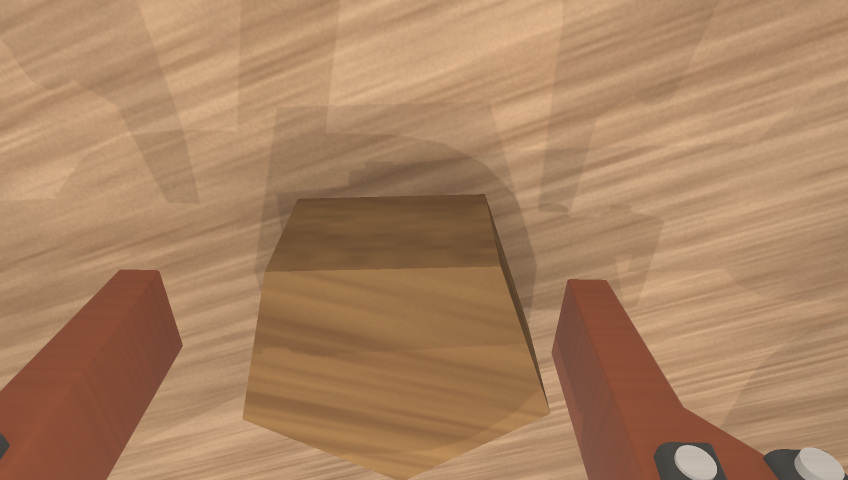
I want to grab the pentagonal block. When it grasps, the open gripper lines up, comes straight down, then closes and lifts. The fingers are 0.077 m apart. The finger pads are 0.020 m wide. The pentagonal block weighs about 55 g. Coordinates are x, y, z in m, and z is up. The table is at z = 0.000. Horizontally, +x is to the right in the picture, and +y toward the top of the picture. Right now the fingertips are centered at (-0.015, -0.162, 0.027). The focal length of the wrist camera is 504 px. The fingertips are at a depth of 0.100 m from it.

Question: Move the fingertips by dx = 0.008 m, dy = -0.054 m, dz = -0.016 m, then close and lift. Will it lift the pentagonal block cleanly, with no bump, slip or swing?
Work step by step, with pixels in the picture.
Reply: Open fingertips: (275, 420) and (546, 425)
Their height above the table: 0.010 m
Way in: clear.
The fingers overlap it by 0.018 m from their tips.
They only catch its edge, so the first finger pushes it aside.
Answer: No.
